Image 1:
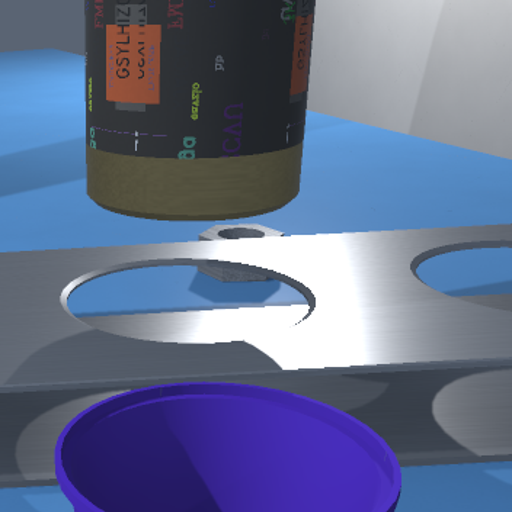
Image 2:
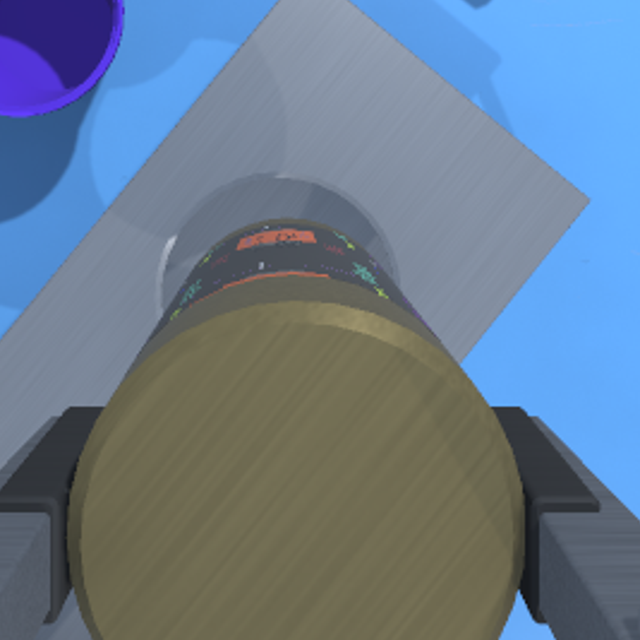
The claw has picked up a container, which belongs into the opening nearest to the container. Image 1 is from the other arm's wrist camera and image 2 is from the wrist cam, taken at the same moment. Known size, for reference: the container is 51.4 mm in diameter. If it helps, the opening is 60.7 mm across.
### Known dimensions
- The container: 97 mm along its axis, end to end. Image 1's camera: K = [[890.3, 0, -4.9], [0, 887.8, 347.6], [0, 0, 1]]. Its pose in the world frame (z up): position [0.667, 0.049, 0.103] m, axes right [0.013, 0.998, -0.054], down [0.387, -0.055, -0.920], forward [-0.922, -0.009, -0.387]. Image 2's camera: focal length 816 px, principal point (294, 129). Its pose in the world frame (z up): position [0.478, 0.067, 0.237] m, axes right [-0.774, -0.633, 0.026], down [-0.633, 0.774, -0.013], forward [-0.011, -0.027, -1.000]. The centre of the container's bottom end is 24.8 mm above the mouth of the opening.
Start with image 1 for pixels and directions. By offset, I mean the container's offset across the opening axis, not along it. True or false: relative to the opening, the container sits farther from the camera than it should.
True
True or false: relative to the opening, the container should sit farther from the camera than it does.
False
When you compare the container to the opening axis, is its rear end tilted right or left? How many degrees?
0 degrees
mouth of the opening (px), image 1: (184, 295)
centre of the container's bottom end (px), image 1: (189, 196)
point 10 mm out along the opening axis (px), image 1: (185, 258)
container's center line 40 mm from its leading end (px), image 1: (196, 27)
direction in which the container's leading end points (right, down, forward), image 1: [0.05, 0.92, 0.39]
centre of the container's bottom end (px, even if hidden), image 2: (287, 329)
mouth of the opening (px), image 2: (278, 295)
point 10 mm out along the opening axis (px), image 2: (278, 303)
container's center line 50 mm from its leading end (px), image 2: (291, 400)
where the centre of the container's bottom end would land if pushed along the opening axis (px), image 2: (285, 307)
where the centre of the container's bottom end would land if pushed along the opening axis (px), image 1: (187, 290)
